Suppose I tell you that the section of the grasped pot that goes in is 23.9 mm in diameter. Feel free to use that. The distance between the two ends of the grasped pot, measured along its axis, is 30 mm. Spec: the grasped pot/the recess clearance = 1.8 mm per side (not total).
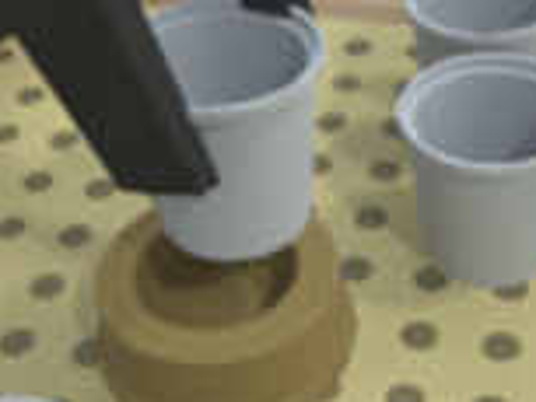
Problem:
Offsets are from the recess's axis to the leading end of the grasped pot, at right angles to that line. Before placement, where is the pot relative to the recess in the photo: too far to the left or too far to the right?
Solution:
It's too far to the right.
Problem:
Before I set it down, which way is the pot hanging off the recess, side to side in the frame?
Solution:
Right
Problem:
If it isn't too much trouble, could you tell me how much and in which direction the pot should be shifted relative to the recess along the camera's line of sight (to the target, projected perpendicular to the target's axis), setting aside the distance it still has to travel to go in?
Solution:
2 mm toward the camera
